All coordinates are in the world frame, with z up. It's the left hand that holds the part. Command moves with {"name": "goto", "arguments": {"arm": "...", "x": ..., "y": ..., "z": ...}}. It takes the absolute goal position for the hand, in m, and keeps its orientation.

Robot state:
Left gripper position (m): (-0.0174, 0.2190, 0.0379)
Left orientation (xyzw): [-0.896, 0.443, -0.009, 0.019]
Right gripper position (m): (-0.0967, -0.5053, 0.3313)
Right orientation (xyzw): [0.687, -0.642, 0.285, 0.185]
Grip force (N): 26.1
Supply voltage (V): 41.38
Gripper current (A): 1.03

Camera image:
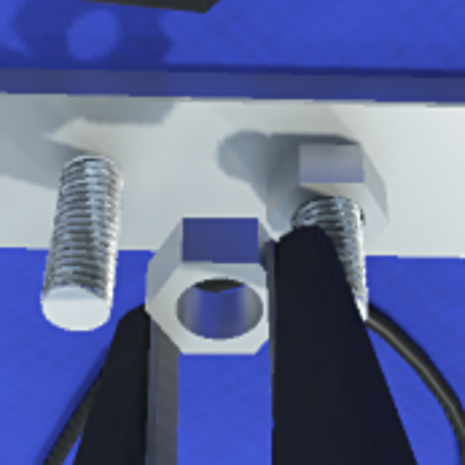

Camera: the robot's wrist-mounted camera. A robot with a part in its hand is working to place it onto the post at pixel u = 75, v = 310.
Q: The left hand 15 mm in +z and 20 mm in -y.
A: {"name": "goto", "arguments": {"arm": "left", "x": -0.0174, "y": 0.1990, "z": 0.0529}}
